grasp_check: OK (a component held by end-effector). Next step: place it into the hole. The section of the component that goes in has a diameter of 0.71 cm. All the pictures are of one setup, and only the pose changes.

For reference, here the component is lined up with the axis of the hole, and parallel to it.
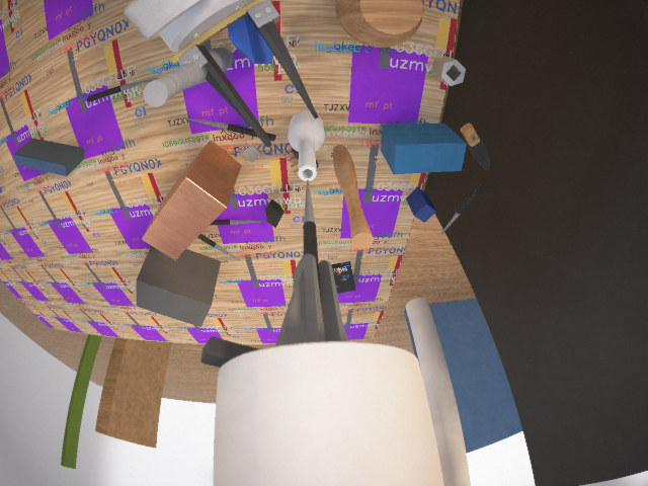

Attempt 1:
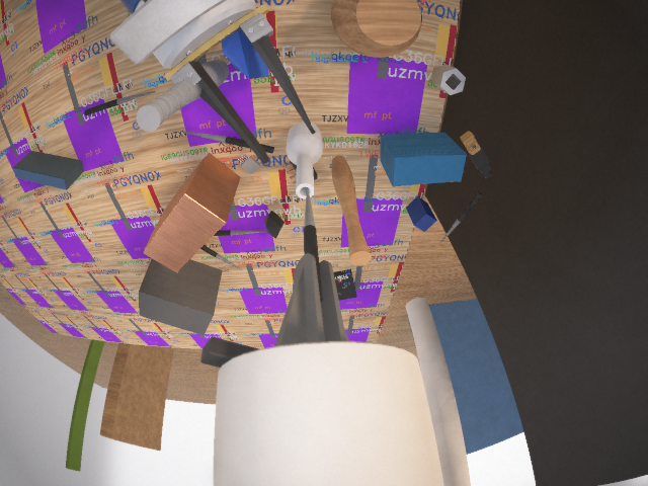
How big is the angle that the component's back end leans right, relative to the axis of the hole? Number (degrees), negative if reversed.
0
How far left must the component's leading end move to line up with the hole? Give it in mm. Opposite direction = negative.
2
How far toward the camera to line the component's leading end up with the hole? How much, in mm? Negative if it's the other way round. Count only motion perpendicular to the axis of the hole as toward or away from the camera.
-3

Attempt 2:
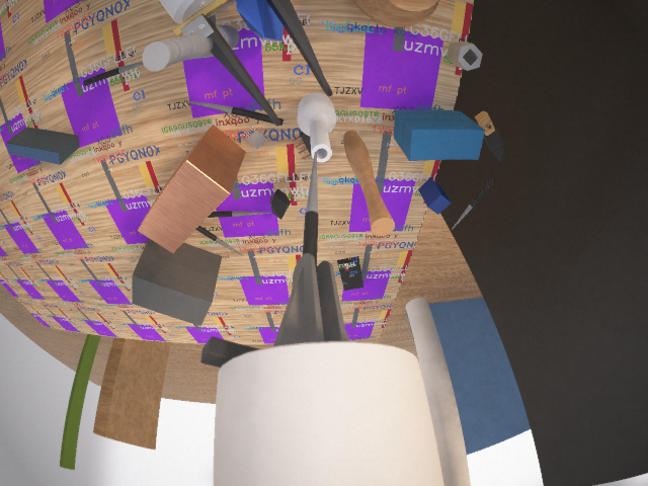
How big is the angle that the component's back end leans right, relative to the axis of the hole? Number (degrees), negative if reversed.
-6
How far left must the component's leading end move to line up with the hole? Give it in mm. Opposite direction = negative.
-4
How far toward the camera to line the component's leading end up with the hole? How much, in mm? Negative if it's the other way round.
-3

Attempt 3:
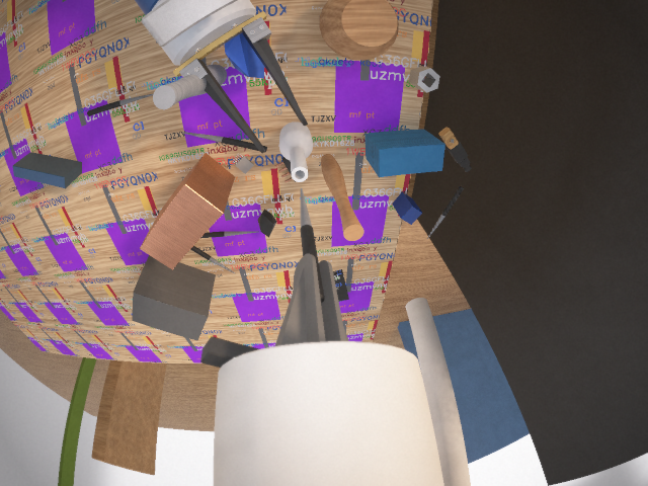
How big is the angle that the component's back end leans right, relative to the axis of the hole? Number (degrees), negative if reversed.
0
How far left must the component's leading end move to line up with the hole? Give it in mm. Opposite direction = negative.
0
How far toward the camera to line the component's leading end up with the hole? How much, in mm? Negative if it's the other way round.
0

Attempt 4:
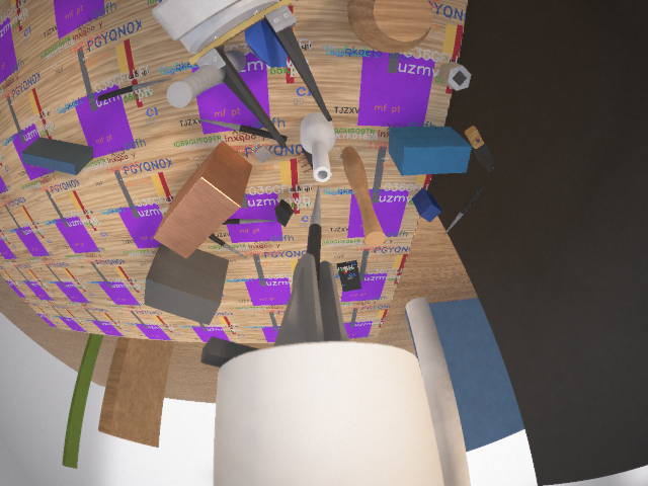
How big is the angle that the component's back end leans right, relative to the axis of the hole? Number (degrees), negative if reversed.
-5
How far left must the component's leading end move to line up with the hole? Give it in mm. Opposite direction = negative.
-4
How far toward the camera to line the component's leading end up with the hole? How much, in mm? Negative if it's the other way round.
-1

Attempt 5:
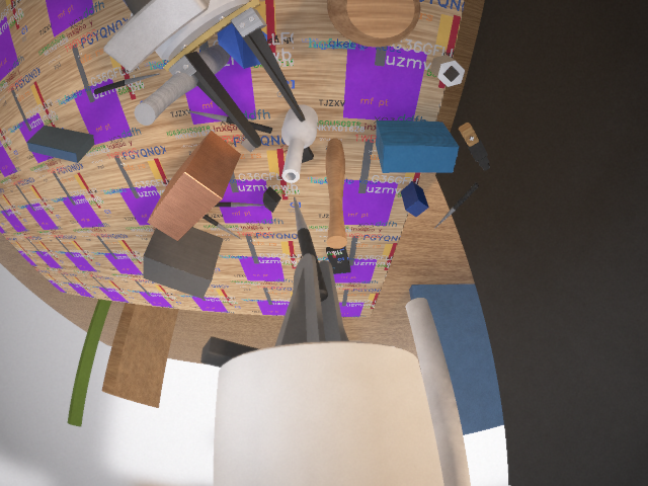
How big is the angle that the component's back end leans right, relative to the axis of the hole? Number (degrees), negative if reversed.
9
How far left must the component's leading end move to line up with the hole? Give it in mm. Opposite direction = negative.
5
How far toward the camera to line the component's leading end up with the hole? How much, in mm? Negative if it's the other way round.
1

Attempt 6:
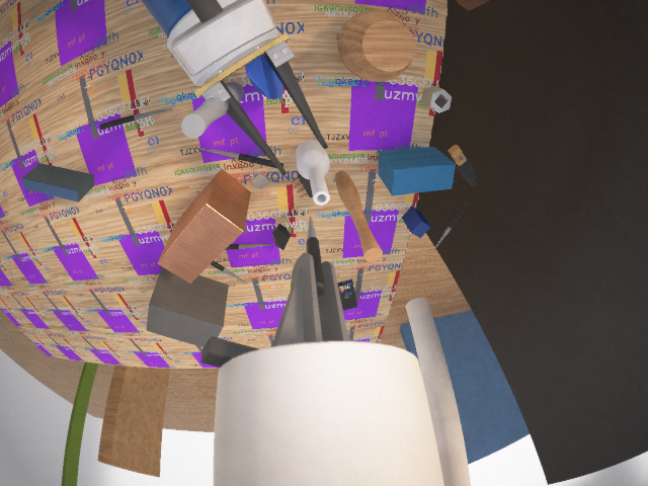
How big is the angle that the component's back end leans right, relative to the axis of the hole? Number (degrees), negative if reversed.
-1
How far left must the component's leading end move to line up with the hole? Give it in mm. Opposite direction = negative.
-12

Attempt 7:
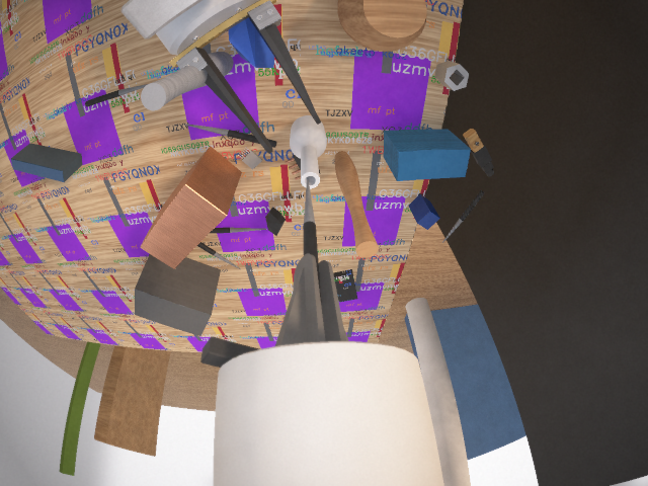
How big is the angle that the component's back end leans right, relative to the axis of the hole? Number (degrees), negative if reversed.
0
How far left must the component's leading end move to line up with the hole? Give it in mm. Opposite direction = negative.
-2
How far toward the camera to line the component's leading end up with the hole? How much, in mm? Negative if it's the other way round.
-1
